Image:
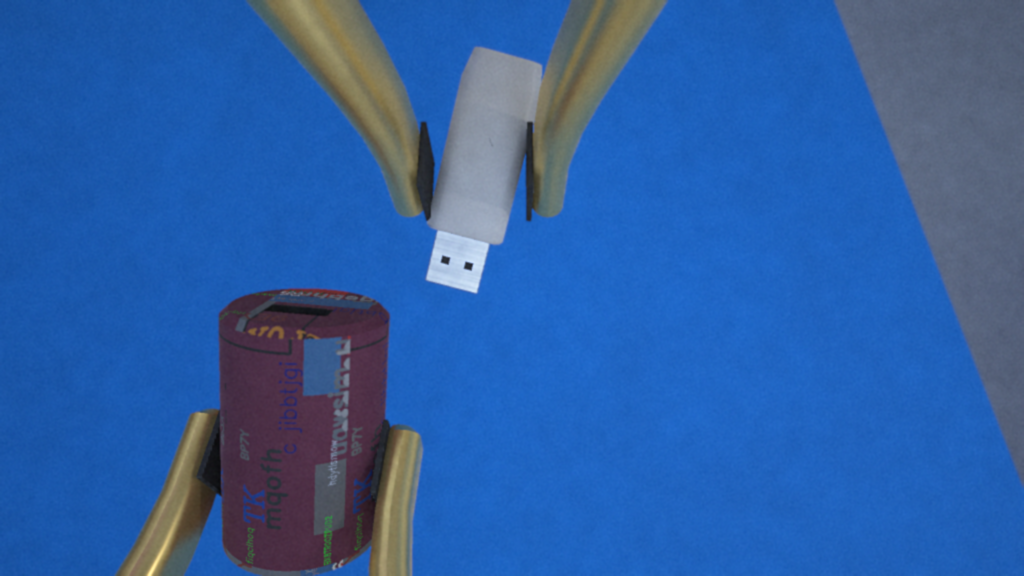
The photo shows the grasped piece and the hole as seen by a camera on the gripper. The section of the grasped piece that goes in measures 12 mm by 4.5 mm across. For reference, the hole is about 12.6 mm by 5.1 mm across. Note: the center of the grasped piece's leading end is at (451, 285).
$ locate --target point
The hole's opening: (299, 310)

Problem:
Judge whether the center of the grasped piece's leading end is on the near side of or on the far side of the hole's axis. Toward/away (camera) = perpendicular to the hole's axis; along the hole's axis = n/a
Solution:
far side

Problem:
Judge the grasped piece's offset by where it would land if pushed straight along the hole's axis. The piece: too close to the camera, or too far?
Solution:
Too far

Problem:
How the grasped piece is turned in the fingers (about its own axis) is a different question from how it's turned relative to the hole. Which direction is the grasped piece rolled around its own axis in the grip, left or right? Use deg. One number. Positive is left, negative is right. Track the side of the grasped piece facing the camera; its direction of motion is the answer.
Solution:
0

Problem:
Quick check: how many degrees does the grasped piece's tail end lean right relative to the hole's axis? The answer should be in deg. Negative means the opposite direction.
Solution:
10

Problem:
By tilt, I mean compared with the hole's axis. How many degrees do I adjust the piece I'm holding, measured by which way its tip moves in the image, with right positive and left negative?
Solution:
10°
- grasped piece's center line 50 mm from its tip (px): (507, 62)
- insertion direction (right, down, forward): [-0.09, 0.97, 0.22]
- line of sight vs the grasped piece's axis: 78°
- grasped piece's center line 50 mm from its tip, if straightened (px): (468, 53)
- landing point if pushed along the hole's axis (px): (450, 301)
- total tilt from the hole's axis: 10°
